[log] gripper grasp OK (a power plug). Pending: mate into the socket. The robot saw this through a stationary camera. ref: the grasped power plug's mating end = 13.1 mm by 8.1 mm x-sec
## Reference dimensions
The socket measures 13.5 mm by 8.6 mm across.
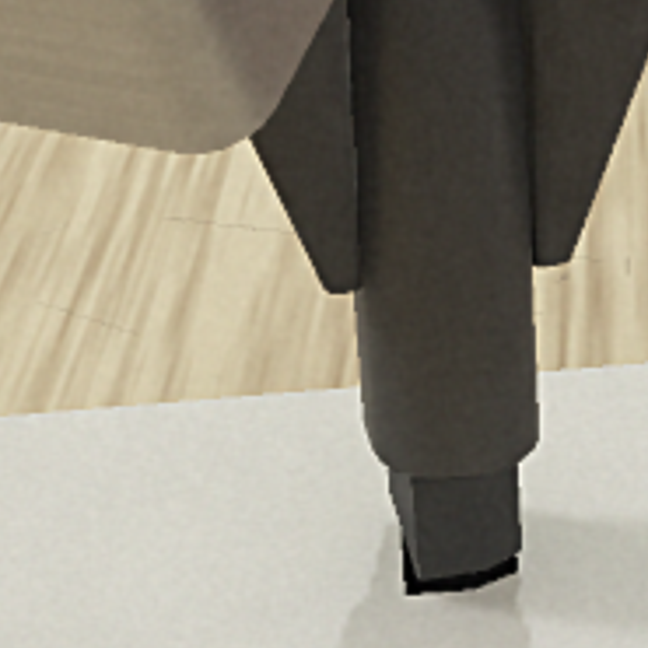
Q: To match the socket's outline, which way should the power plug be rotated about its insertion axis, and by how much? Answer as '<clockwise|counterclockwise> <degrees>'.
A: clockwise 8

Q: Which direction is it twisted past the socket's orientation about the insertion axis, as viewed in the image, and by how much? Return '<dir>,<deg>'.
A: counterclockwise,8
